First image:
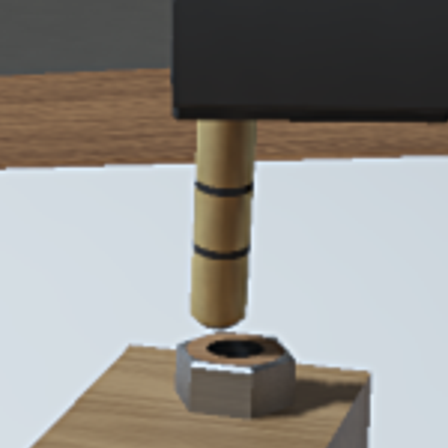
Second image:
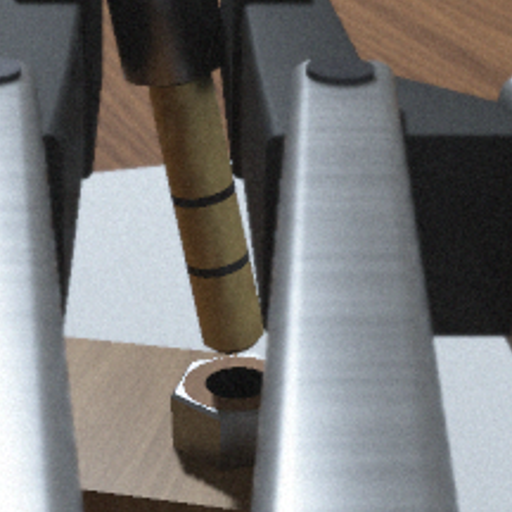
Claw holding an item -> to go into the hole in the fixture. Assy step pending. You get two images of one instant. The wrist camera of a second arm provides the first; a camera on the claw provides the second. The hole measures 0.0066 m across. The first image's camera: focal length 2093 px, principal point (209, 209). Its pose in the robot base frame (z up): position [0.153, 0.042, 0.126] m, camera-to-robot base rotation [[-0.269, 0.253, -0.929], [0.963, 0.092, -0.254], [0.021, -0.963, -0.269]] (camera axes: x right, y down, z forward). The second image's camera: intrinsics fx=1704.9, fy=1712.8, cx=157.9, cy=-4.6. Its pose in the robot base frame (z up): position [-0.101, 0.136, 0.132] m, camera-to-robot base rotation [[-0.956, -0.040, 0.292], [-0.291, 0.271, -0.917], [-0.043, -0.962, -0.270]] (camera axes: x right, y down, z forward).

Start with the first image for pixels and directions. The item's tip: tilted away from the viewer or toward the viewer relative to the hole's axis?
away
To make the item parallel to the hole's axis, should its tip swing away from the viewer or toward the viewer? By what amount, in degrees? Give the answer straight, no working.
toward, 9.1°
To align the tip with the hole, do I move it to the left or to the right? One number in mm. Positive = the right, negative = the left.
2.1
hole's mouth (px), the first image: (235, 349)
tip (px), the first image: (217, 320)
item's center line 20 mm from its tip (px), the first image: (225, 155)
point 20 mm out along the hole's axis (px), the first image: (240, 175)
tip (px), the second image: (235, 342)
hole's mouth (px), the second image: (237, 383)
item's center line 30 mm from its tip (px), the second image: (176, 65)
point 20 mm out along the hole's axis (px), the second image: (231, 196)
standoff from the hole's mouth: 3.4 mm
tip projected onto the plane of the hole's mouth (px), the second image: (236, 373)
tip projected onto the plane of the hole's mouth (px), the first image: (217, 349)
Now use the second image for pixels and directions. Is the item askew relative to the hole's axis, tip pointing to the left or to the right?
right
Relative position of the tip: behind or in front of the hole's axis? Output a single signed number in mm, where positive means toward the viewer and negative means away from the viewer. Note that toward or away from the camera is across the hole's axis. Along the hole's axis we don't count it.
-2.1
